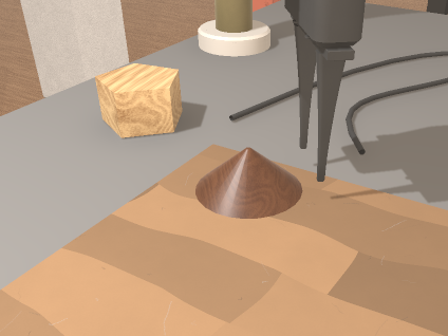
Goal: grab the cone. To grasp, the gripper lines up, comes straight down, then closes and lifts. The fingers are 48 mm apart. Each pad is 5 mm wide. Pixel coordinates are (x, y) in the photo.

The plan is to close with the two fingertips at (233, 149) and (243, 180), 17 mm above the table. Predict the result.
A finger hits the cone on the way in.
